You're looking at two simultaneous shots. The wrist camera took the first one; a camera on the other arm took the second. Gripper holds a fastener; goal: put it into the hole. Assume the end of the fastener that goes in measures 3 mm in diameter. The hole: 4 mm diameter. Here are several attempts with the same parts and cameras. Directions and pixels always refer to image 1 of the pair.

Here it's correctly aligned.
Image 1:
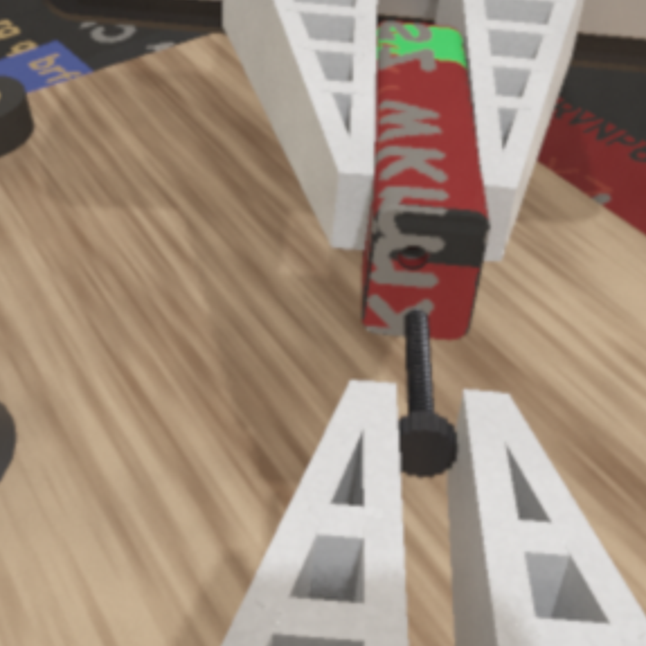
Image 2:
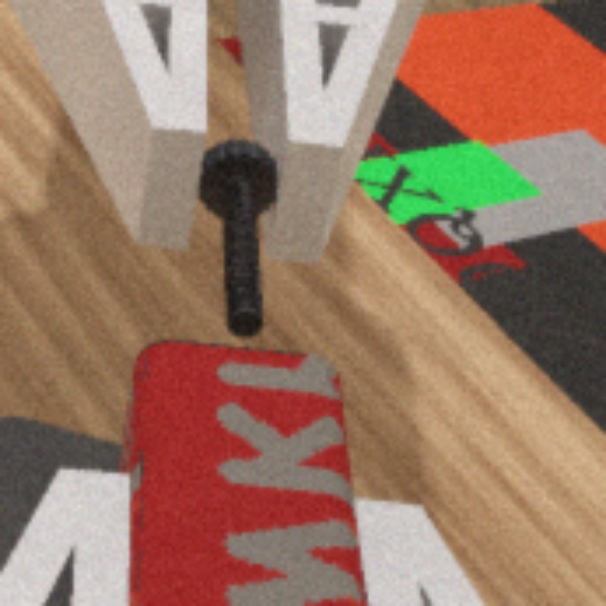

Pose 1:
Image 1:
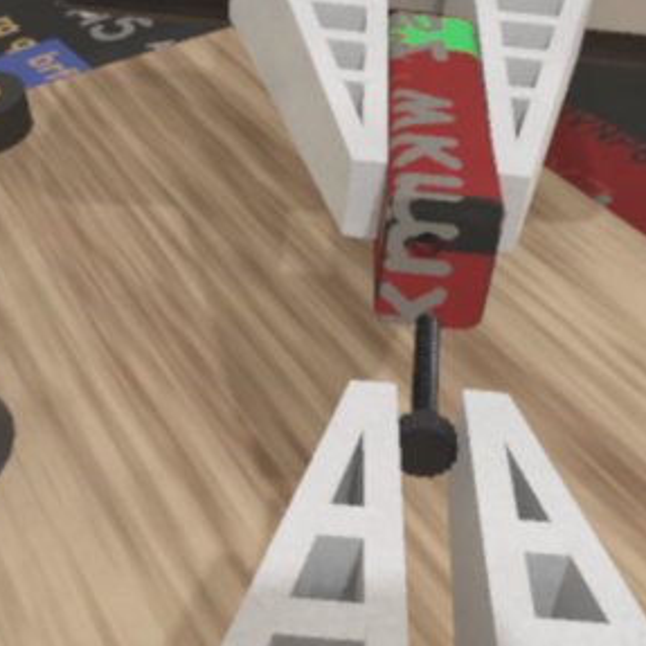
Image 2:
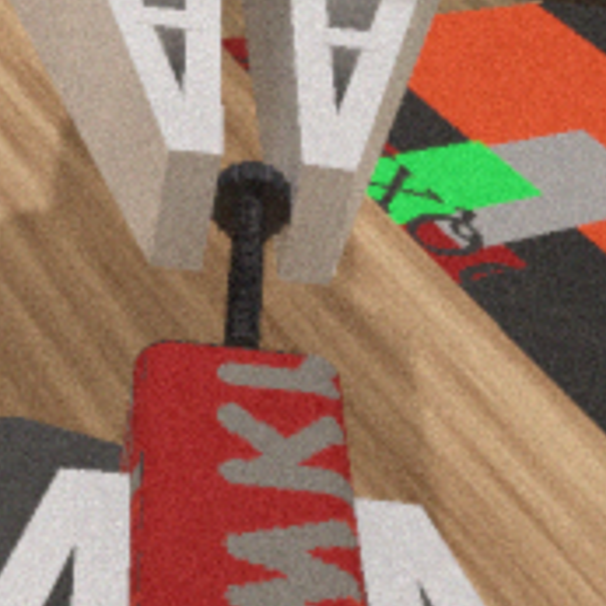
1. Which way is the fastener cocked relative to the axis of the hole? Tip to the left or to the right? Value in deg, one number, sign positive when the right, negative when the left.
4
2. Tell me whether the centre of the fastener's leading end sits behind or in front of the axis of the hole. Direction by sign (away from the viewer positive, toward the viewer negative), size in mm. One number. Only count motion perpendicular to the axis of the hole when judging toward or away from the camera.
2.5
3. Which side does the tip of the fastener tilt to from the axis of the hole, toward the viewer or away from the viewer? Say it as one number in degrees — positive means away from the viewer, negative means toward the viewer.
2
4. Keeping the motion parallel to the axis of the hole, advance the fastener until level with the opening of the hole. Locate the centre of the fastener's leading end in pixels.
(423, 261)

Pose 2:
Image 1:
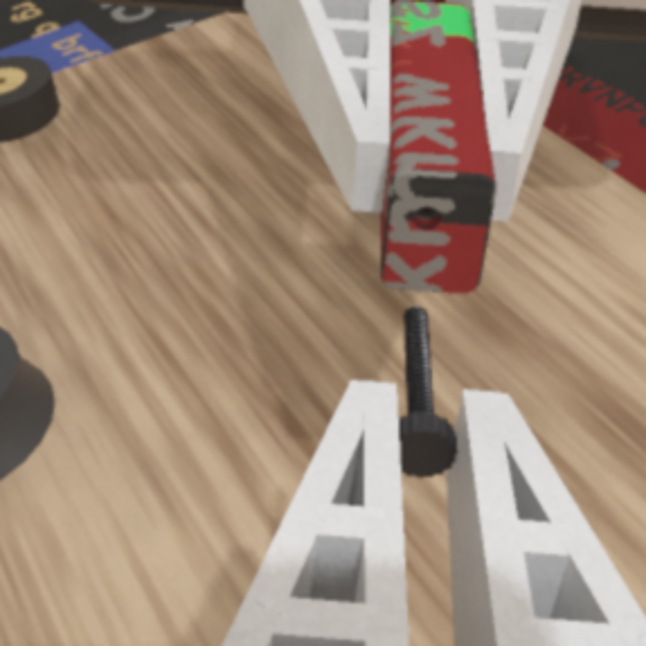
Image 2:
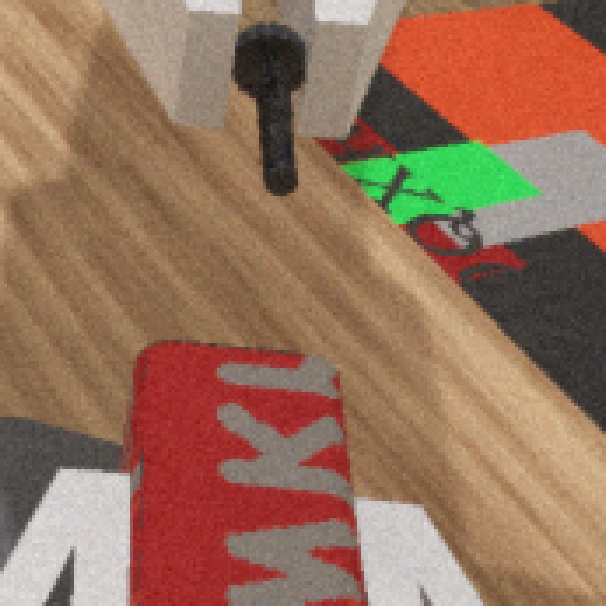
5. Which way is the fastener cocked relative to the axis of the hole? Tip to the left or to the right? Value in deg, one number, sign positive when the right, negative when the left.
0
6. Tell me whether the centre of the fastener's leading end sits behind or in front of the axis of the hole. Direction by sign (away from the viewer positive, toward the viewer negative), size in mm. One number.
-4.9
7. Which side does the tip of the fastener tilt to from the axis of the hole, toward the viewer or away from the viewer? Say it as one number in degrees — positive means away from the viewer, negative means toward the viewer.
0
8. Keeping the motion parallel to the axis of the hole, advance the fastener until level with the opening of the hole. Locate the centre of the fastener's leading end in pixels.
(410, 190)

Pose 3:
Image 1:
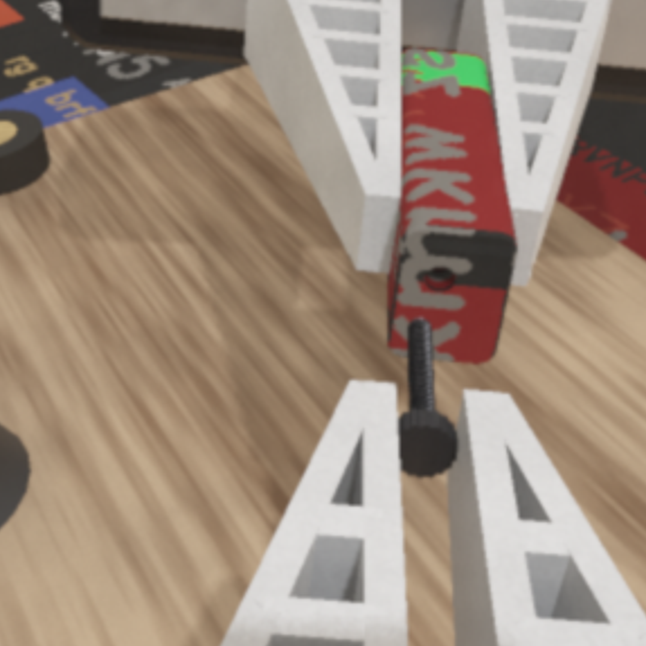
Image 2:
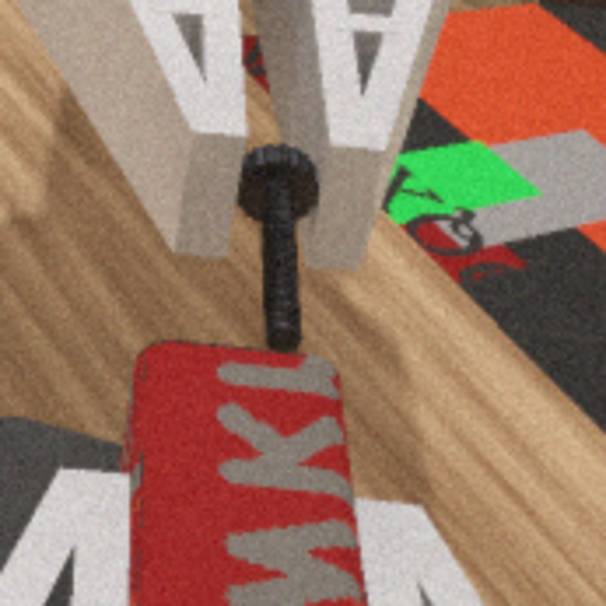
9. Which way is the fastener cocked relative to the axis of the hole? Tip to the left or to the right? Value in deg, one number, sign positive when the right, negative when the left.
0
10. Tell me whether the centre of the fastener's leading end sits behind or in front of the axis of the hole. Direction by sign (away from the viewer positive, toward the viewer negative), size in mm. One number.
-0.6
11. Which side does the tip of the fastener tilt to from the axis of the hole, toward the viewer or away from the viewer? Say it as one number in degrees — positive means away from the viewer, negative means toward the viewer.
3
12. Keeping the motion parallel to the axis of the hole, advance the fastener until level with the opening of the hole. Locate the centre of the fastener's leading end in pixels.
(417, 276)

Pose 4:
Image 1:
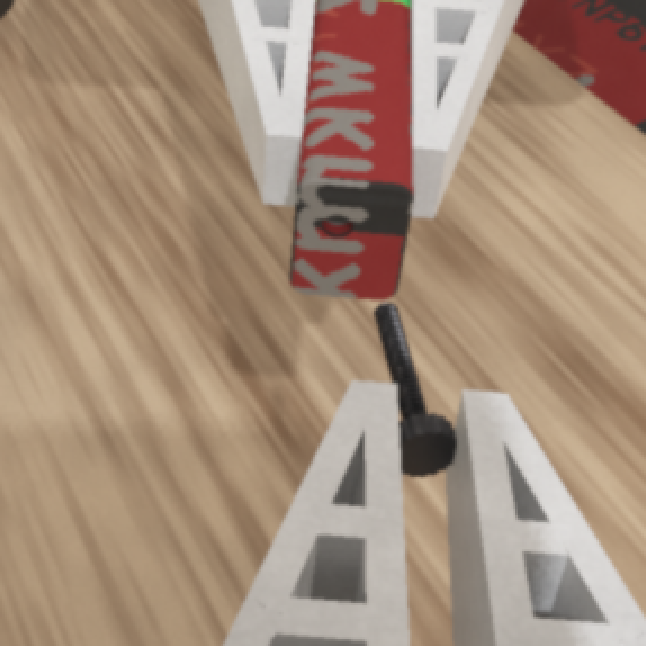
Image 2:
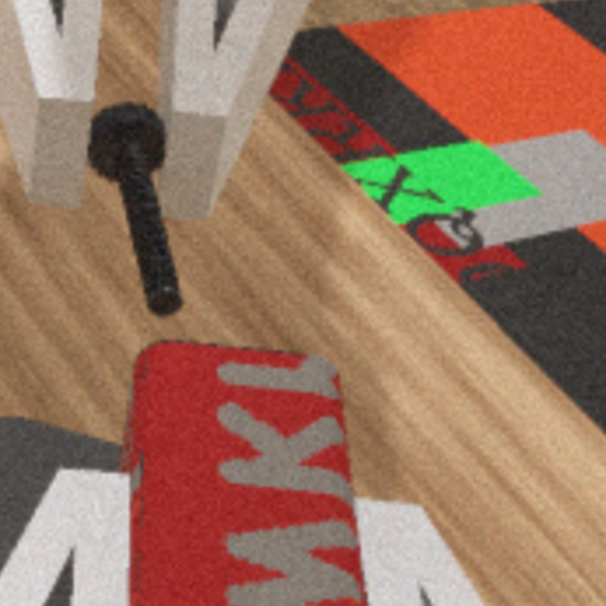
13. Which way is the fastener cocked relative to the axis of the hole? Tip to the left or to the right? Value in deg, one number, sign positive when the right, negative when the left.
-11
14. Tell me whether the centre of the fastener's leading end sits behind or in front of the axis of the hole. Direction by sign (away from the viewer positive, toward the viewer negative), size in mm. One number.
0.5
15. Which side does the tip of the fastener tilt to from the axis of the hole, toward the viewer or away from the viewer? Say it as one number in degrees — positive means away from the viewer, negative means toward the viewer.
5
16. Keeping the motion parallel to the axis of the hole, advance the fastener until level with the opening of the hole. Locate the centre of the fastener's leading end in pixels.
(386, 231)

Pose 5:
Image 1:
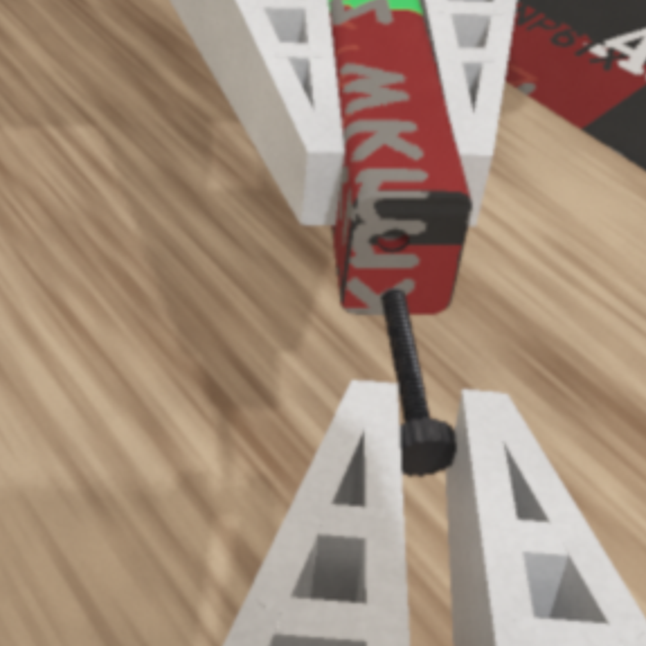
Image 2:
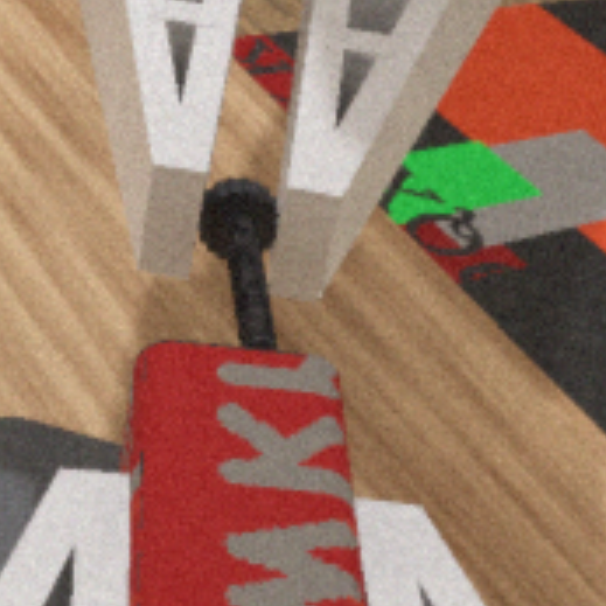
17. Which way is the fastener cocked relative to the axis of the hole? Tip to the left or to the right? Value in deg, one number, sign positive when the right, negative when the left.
-1
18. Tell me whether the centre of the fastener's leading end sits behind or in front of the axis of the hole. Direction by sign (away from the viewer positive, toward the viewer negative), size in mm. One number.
0.1
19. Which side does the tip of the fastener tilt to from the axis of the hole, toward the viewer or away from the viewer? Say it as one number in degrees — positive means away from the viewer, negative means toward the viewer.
-5
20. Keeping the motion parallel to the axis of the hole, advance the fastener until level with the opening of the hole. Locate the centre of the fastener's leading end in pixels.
(384, 243)
